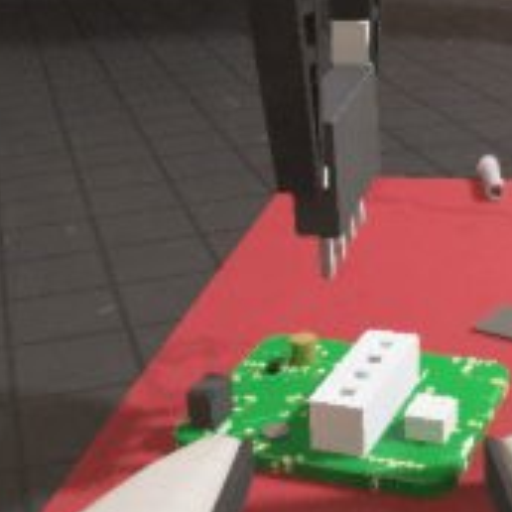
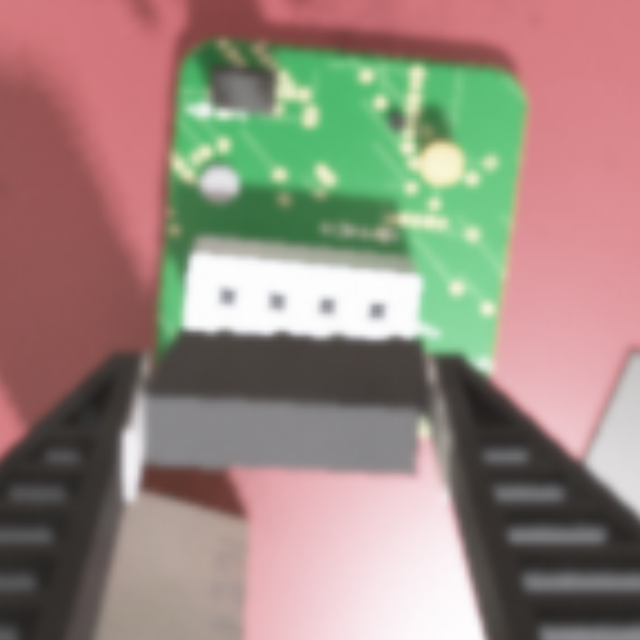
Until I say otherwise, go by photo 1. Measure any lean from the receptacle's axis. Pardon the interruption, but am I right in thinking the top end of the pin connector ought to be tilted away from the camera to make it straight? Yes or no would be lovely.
Yes
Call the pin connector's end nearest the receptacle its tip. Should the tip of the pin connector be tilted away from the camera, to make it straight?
No
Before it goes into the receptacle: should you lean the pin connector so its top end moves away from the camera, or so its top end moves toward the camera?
away
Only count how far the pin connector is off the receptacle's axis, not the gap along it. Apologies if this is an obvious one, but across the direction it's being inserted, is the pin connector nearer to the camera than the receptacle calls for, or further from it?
further
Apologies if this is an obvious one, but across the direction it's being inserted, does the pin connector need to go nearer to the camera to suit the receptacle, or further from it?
nearer
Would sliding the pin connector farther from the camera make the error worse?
Yes
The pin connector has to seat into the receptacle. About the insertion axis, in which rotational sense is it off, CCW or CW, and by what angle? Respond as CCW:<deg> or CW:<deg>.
CCW:5.8
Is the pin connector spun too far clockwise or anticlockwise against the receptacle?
anticlockwise
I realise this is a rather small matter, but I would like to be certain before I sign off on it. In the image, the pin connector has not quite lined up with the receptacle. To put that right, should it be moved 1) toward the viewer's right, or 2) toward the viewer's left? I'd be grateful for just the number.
1
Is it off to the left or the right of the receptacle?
left
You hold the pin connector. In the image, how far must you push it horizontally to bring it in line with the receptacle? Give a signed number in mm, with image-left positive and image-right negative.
-3.9 mm
